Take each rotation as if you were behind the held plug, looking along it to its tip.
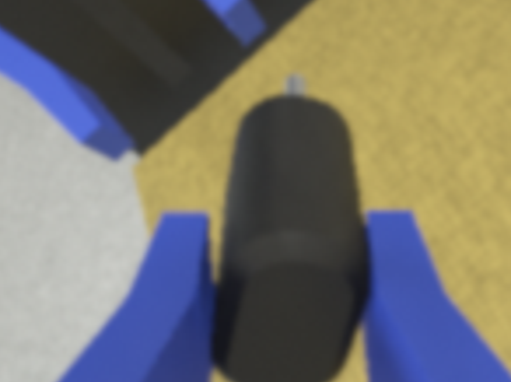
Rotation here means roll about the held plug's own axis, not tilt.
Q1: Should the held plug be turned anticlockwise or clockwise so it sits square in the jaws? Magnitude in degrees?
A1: 13 degrees anticlockwise
